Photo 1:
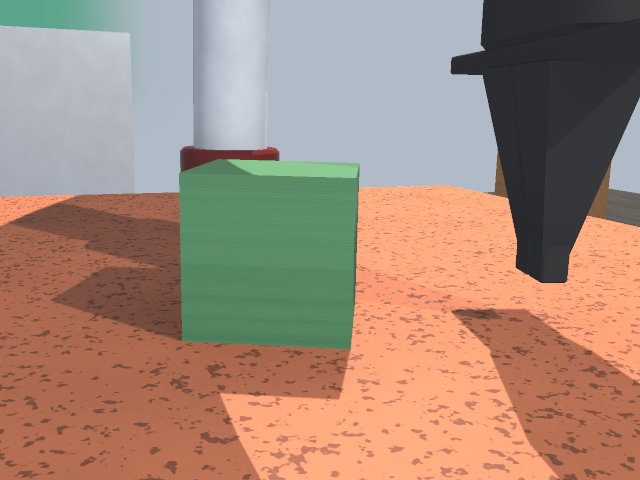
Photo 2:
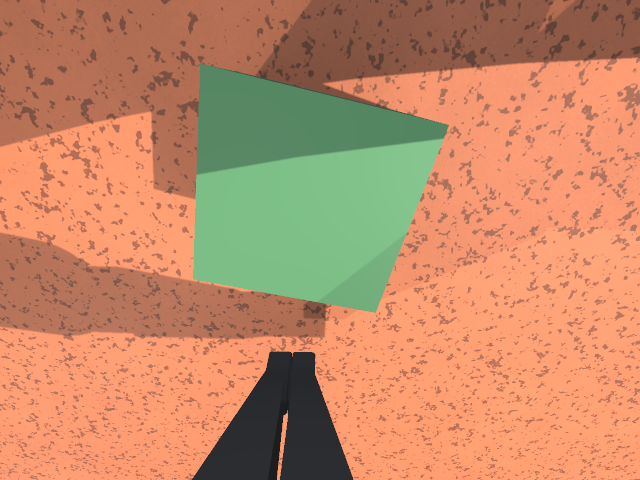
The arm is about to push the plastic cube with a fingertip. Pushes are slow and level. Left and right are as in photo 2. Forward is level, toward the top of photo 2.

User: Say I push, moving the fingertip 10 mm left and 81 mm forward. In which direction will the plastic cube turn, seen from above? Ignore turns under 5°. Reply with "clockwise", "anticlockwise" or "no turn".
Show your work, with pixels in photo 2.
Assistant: The push goes from [292, 358] to [244, 152].
In photo 2, it goes mostly up.
The center of mass is at [309, 182]. Projected to the push's height, it's at [310, 175].
The push's line passes left of the center of mass.
Pushing up, left of the center of mass, turns it clockwise.
Answer: clockwise
